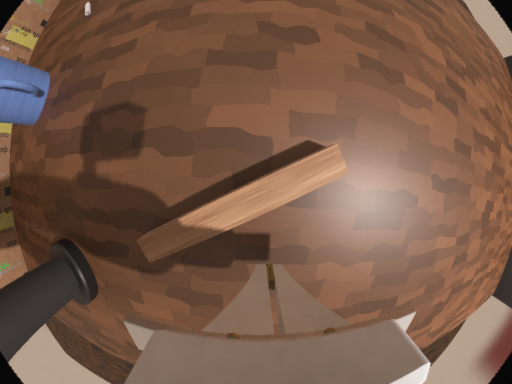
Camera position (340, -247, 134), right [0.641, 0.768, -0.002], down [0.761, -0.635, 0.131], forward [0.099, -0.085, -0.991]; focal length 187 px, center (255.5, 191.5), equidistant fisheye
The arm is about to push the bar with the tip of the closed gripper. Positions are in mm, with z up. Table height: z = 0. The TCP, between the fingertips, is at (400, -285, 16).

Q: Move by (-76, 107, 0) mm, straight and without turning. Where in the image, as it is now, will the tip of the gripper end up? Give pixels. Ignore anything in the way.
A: (319, 87)

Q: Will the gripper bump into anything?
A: Yes
